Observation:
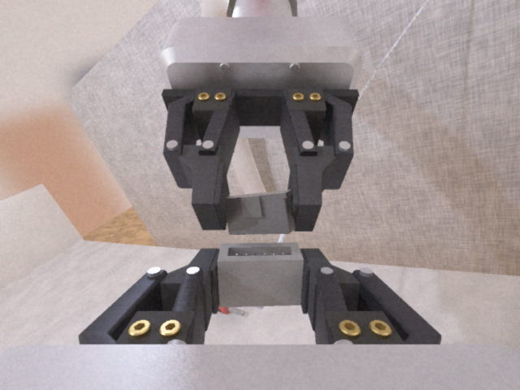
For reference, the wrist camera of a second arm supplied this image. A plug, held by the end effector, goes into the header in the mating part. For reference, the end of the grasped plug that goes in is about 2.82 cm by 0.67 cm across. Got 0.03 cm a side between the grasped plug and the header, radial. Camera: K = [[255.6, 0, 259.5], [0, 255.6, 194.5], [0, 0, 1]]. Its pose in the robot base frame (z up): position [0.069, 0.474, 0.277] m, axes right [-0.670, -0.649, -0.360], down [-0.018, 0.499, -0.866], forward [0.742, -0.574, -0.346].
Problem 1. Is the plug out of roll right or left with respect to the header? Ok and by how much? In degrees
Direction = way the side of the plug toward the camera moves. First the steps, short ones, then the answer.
Across its leading end, its midline runs from (232, 232) to (293, 231)
Matched to the header, that would run from (227, 237) to (294, 226)
So it's rolled about 28° left
Answer: left, 28 degrees
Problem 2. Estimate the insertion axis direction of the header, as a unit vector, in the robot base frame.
[0.22, 0.29, -0.93]
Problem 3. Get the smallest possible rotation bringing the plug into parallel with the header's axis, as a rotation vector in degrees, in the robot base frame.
[-1, -14, -5]
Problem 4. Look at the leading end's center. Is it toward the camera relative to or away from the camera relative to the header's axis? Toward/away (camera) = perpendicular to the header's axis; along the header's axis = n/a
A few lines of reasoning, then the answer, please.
Leading end at (261, 232), header at (260, 251)
Gap along the axis ≈ 12.3 mm
Pushed straight in, it lands at (260, 257)
Its miss has a component of 6.7 px toward the camera
Scale that way ≈ 1.23 px/mm
Offset = 6.7 / 1.23 = 5.4 mm
Answer: toward
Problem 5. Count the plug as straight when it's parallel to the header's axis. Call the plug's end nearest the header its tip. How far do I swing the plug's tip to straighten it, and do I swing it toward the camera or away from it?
11°, away from the camera
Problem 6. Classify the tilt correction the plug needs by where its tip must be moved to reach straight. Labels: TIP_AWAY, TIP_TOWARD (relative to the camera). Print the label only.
TIP_AWAY
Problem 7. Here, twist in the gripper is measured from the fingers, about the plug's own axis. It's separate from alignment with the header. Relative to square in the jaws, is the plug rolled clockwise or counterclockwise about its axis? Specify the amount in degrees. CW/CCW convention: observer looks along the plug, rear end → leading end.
clockwise, 25 degrees
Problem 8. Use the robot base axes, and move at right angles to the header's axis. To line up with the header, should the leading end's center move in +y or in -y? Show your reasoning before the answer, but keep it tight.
Move right ≈ -0.4 mm, along [-0.67, -0.65, -0.36]
Move away from the camera ≈ 5.4 mm, along [0.71, -0.71, -0.05]
y: -0.4 × -0.65 + 5.4 × -0.71 = -3.6 mm
Answer: -y
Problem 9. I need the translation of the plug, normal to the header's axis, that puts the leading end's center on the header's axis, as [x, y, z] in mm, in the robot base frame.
[4.1, -3.6, -0.2]
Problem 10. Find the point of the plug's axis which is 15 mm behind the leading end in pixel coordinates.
(255, 196)
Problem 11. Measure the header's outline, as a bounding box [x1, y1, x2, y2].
[227, 246, 293, 256]
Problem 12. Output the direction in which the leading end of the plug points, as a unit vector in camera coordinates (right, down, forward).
[0.16, 0.98, 0.13]
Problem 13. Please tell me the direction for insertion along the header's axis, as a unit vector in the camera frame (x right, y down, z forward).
[0.00, 0.95, 0.32]
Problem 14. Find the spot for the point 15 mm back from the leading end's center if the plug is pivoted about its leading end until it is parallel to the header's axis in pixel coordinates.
(261, 197)
